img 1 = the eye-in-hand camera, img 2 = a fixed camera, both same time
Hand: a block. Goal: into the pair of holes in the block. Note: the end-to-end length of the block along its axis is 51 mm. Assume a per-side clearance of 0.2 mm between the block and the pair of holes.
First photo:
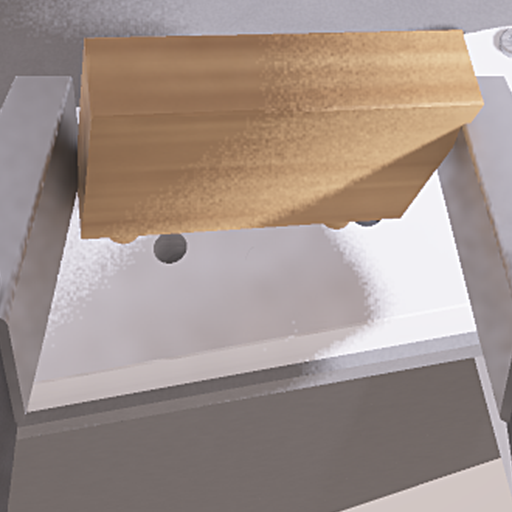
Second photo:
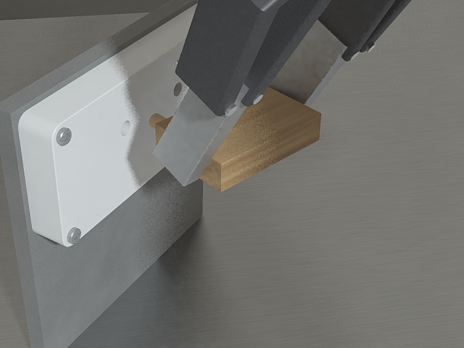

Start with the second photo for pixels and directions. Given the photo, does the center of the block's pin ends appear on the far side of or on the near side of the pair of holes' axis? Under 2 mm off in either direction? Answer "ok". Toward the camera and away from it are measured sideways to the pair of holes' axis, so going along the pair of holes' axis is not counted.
Far side
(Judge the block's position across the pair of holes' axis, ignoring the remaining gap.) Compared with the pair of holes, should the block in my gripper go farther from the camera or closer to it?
It should go closer to the camera.
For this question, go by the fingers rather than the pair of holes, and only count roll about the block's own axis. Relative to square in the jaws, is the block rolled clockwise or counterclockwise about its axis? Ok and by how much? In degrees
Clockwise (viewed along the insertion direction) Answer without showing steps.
Counterclockwise, 9°
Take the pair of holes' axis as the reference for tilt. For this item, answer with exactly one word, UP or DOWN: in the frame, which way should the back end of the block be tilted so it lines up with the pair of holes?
UP
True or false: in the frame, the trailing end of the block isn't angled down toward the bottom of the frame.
False
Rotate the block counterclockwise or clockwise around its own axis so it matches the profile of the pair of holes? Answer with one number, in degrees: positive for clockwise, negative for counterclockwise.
0
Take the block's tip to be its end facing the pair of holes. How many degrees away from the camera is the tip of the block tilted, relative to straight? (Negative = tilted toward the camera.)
15°
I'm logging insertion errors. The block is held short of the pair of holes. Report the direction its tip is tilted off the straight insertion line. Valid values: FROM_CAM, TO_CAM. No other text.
FROM_CAM
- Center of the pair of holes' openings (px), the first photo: (268, 229)
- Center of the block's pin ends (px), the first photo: (230, 221)
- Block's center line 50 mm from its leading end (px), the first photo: (287, 74)
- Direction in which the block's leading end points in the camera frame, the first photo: [-0.18, 0.48, 0.86]
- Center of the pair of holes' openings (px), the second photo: (152, 108)
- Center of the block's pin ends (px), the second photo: (189, 104)
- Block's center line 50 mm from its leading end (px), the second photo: (271, 150)
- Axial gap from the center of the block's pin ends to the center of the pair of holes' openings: 0.0153 m
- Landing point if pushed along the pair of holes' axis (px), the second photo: (160, 94)
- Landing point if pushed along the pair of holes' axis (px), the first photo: (240, 253)
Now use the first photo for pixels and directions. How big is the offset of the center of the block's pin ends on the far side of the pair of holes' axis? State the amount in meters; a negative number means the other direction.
-0.0034
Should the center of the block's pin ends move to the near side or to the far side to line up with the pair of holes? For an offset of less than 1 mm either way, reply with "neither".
Far side
